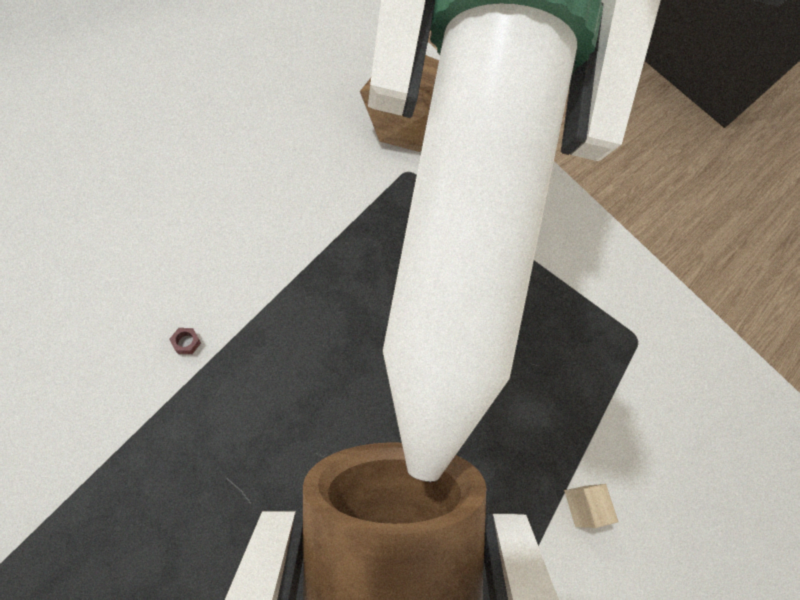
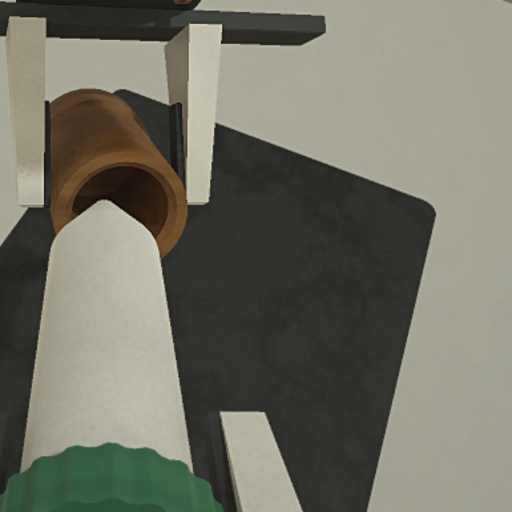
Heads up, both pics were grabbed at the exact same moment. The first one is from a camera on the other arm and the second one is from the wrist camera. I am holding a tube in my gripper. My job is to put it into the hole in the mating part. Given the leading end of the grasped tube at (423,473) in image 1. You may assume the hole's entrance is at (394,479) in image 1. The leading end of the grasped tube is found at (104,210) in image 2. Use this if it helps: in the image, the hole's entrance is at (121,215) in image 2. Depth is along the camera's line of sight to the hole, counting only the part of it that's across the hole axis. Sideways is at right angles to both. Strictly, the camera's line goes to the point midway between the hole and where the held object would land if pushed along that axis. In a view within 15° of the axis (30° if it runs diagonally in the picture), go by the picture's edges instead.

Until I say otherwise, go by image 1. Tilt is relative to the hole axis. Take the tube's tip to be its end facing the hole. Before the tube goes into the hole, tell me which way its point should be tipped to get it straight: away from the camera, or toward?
Away
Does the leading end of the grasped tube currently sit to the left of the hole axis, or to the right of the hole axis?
right
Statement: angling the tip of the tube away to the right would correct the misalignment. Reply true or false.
true
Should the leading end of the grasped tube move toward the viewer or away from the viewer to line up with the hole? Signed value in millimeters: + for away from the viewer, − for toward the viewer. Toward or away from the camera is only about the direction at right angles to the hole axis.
+3
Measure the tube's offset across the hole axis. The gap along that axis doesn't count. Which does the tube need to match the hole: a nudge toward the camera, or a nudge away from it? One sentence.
It needs a nudge away from the camera.
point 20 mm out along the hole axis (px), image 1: (396,386)
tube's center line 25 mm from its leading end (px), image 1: (447,353)
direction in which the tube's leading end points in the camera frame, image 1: [-0.19, 0.98, 0.03]
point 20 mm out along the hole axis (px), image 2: (139,252)
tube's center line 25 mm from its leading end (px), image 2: (104,265)
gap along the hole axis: 3 mm
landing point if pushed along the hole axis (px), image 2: (102,206)
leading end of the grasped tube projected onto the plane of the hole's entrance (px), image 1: (423,487)
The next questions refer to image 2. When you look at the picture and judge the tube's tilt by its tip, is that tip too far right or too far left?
The tip is too far right.
